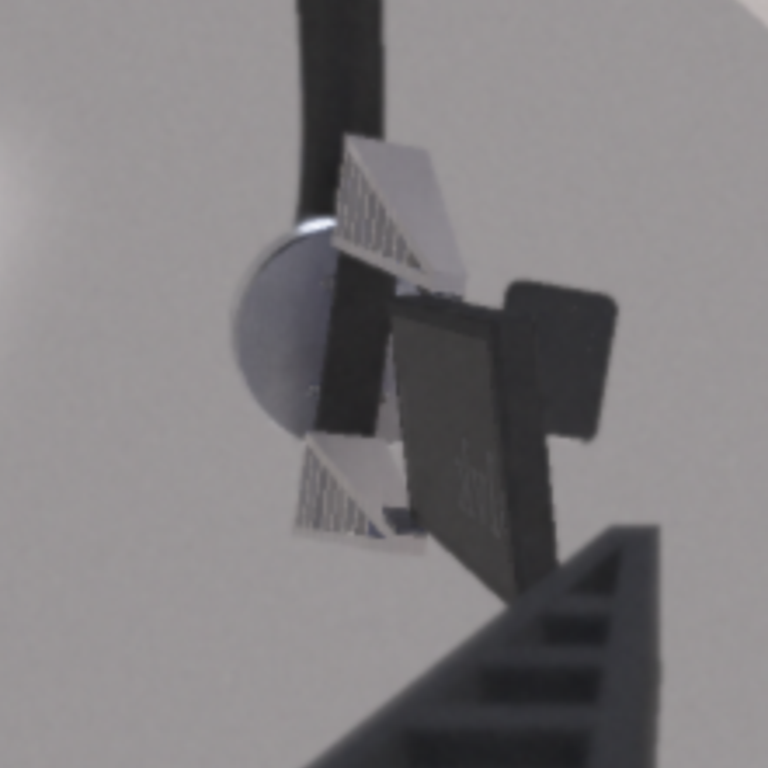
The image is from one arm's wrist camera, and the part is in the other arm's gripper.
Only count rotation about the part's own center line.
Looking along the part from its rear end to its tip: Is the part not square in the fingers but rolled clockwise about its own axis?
Yes
